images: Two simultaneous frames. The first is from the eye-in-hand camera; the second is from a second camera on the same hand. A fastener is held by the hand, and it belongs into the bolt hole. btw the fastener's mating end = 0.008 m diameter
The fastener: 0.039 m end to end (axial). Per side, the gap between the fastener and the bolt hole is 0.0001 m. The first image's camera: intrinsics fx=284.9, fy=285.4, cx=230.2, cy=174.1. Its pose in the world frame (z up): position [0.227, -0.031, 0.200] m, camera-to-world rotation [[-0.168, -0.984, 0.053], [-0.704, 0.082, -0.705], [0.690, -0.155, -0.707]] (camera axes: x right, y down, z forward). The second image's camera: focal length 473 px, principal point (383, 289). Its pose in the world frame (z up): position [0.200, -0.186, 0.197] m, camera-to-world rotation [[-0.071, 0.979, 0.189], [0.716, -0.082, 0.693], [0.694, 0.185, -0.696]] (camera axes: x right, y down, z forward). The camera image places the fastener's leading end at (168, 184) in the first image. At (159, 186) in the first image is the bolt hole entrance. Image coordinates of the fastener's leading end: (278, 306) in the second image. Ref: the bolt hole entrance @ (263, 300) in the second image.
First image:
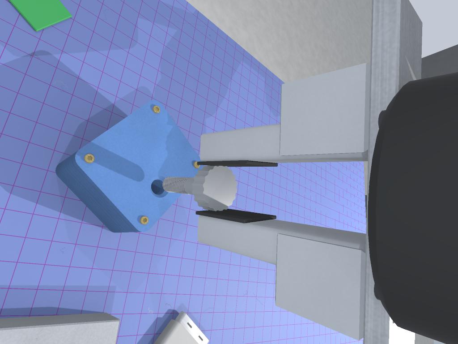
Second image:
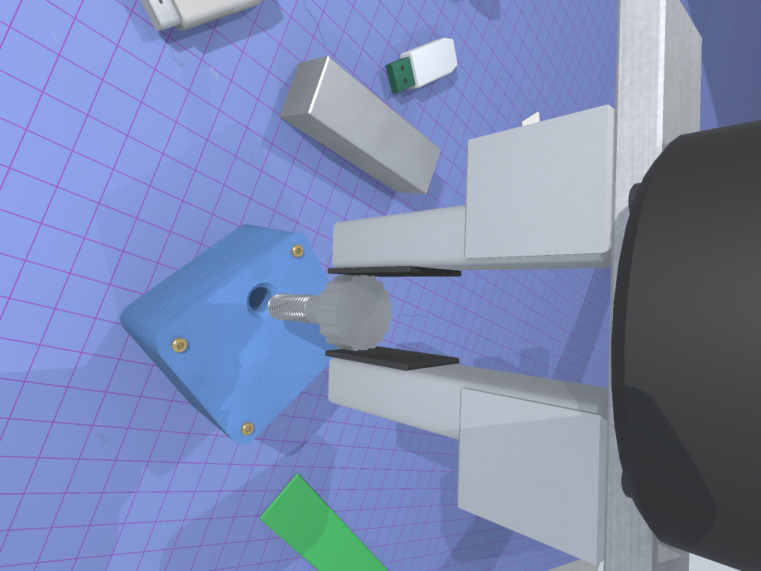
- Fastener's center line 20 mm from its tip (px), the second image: (318, 309)

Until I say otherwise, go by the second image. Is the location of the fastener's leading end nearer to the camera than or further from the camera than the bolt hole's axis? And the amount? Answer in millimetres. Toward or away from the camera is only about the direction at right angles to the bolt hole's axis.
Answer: 0.1 mm nearer
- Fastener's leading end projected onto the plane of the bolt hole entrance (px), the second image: (263, 300)
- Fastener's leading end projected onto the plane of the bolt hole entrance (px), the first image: (159, 186)
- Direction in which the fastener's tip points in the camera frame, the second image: [-0.70, -0.02, 0.71]

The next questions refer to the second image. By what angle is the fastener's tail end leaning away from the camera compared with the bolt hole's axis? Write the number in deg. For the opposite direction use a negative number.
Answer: -4

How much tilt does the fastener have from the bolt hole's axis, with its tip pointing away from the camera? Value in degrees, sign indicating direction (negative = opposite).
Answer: 4

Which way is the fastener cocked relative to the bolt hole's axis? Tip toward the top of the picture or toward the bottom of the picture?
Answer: Down
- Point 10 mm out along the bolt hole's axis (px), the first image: (169, 184)
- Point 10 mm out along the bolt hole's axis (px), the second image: (280, 307)
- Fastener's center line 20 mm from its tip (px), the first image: (192, 186)
